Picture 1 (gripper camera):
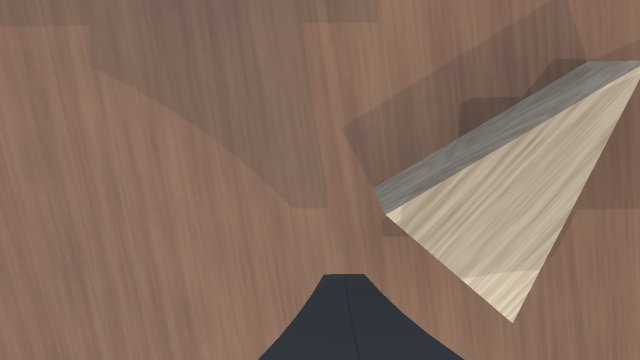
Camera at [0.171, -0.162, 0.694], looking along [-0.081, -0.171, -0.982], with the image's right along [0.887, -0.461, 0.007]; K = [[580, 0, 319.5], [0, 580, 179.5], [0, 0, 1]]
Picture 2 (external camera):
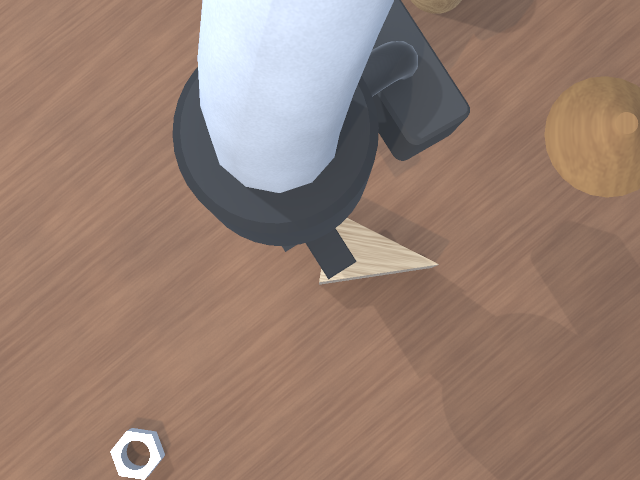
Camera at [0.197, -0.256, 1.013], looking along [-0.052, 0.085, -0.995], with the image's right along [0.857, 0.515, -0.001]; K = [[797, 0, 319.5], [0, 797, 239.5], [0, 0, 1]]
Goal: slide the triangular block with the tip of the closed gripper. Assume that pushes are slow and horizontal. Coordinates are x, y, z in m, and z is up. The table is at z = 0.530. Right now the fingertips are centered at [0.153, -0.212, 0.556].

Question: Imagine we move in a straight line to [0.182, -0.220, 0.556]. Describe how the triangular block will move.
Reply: It slides, and turns counterclockwise by about 10° (seen from above).

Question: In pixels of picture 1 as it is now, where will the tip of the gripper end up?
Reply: [462, 258]

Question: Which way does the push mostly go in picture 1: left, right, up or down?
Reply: right

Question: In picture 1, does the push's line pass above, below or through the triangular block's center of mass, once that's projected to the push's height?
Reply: Below it

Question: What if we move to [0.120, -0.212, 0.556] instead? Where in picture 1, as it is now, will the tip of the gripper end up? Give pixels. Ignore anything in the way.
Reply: [229, 337]

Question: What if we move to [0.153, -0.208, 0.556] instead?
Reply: [337, 267]

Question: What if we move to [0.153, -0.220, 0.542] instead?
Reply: [355, 288]

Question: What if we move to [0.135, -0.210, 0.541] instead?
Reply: [281, 285]
